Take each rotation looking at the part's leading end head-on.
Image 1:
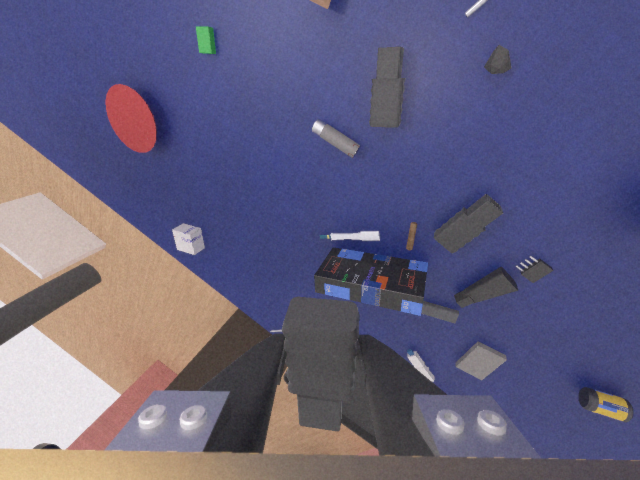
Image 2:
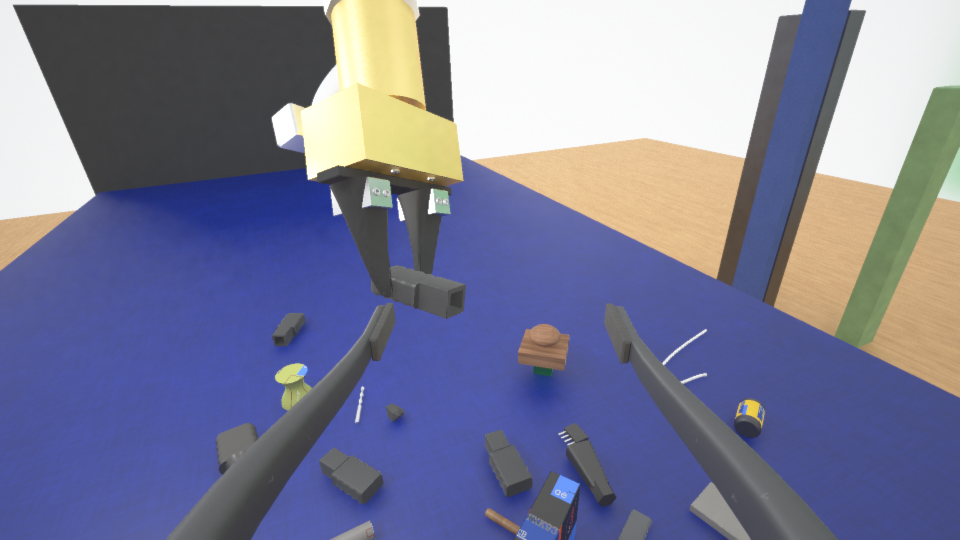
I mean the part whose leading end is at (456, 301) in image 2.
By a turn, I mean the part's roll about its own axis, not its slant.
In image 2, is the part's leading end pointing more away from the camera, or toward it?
Toward

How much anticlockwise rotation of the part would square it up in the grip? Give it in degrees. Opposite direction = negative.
-7.4
